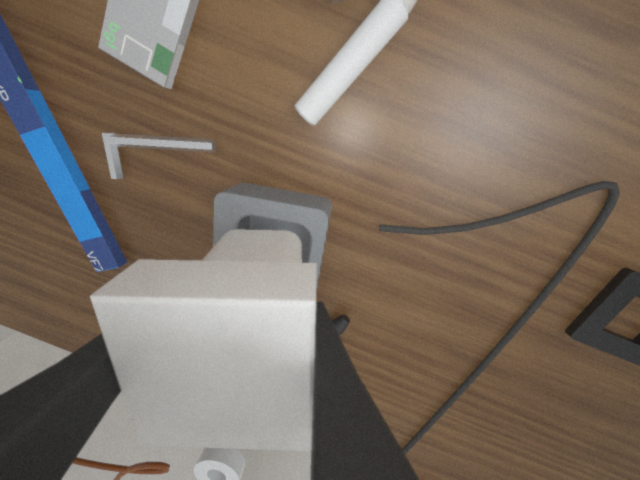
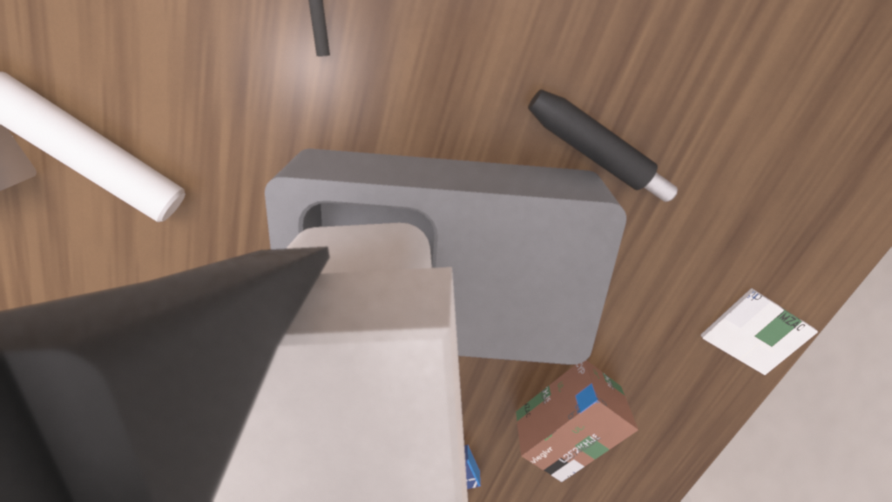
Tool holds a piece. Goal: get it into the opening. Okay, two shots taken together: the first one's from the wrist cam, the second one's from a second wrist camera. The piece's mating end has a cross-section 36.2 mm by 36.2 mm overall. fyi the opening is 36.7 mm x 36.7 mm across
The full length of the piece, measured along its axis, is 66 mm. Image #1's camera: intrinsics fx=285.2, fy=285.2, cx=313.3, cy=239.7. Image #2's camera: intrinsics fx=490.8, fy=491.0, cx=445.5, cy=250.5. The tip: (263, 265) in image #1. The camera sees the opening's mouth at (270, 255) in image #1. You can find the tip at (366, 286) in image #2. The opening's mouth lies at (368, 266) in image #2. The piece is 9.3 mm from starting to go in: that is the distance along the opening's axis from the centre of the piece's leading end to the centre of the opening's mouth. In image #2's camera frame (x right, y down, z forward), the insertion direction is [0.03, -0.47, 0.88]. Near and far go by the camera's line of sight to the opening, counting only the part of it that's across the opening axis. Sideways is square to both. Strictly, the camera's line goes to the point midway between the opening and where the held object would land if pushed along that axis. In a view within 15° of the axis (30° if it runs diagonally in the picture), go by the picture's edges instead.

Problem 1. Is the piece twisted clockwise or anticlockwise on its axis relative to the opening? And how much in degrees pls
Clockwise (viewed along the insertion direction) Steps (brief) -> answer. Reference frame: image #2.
Across its tip, its midline runs from (305, 289) to (428, 283)
Matched to the opening, that would run from (304, 282) to (429, 291)
So it's rolled about 8° anticlockwise
Answer: 8° anticlockwise

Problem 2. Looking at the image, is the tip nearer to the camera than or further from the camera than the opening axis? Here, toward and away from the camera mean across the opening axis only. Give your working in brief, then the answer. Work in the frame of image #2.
Image #2: tip at (366, 286), opening at (368, 266)
Image #1: tip at (263, 265), opening at (270, 255)
Let g be the gap along the axis, d the offset away from image #2's camera, and s the offset to the right in image #2
s ≈ 1.5 mm
In image #2 it looks 5.3 mm out along the axis: 0.52 g + 0.85 d - 0.01 s = 5.3
In image #1 it looks -0.4 mm across the axis (right is positive): -0.99 d + 0.14 s = -0.4
Solving: g = 9.2 mm, d = 0.6 mm
Answer: Further

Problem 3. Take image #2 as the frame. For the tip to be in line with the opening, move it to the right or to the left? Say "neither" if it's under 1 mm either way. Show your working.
Tip at (366, 286), opening at (368, 266)
Gap along the axis ≈ 9.3 mm
Pushed straight in, it lands at (372, 269)
Its miss has a component of 5.1 px to the right
Scale that way ≈ 3.52 px/mm
Offset = 5.1 / 3.52 = 1.4 mm
Answer: Left

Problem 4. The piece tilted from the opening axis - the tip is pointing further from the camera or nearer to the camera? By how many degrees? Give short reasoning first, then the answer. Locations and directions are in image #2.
If it were straight, the piece would be seen about 34° from end-on
It's seen about 28° from end-on
Its rear end leans 34 - 28 = 6° nearer to the camera, so its tip points further from the camera
Answer: 6° further

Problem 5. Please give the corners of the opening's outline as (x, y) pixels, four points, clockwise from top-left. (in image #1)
(237, 213), (312, 227), (302, 293), (233, 280)

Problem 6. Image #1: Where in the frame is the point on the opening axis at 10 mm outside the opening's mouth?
(265, 264)

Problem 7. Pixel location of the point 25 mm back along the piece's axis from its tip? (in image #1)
(251, 294)

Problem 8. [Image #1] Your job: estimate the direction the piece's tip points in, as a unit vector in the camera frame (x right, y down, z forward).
[0.03, -0.38, 0.93]

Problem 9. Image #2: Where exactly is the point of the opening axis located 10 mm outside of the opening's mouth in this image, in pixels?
(361, 284)

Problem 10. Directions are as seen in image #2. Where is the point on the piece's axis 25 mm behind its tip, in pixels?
(347, 336)

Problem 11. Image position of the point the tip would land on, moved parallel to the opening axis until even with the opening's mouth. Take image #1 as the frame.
(268, 257)
